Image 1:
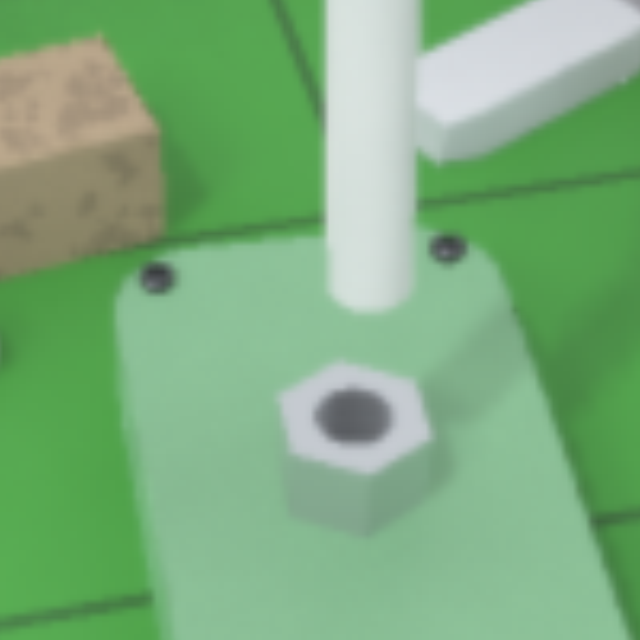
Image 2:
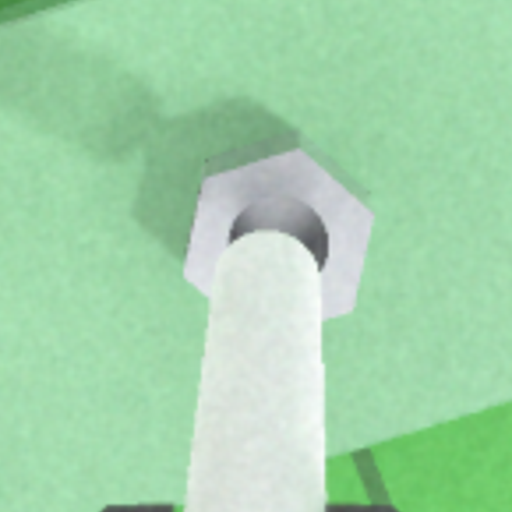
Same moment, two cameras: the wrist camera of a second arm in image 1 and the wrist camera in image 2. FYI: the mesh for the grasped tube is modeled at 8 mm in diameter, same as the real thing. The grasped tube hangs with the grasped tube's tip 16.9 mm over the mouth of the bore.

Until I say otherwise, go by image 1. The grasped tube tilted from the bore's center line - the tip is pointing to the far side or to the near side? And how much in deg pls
Near side, 1 deg
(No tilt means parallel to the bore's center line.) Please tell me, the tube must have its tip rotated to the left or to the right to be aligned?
To the left.
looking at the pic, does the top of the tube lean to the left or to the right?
left
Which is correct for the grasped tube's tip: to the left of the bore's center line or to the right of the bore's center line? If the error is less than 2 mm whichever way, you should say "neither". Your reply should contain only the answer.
neither
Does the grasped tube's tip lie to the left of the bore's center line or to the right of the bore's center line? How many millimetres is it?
Right, 0.8 mm
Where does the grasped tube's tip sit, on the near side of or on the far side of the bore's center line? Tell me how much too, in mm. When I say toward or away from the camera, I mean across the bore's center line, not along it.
Far side, 0.9 mm
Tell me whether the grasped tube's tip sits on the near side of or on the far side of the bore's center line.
Far side
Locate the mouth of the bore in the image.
(354, 416)
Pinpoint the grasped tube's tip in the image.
(370, 283)
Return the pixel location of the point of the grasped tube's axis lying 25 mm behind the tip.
(372, 58)
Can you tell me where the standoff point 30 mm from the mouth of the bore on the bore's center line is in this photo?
(367, 178)
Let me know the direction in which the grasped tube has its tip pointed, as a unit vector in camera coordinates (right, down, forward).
[0.01, 0.63, 0.78]
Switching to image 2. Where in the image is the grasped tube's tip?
(266, 282)
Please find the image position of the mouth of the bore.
(278, 245)
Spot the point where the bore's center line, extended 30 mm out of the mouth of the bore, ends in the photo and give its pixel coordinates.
(280, 335)
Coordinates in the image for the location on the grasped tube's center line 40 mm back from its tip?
(257, 459)
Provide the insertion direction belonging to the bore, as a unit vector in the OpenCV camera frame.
[0.01, -0.11, 0.99]
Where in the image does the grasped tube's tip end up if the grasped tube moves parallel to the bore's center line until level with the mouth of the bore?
(266, 236)
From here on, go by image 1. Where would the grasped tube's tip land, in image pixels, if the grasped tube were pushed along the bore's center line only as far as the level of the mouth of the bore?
(363, 410)
